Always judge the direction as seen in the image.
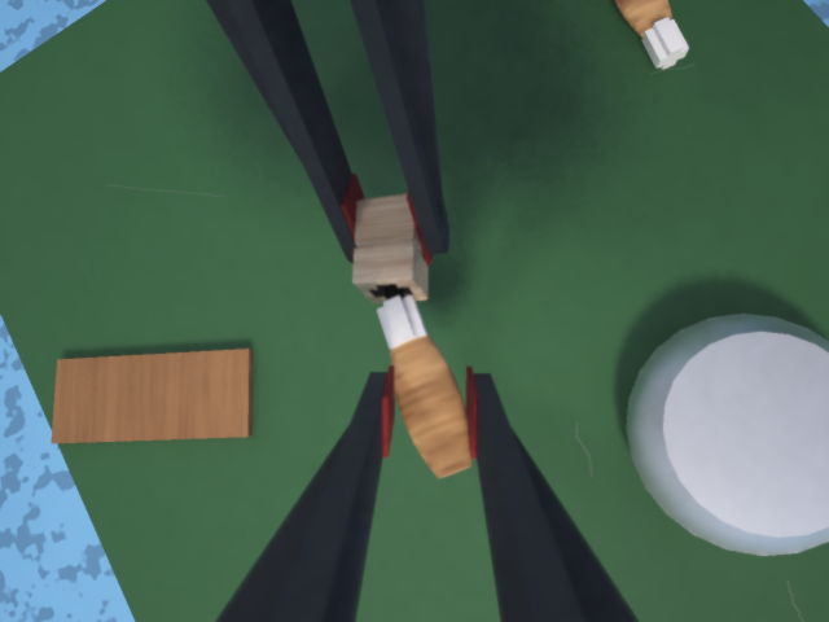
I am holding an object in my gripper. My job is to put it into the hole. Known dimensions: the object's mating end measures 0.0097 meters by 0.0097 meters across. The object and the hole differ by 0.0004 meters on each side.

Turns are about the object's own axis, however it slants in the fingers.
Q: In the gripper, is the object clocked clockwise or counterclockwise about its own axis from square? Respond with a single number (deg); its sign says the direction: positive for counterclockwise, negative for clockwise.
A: 13
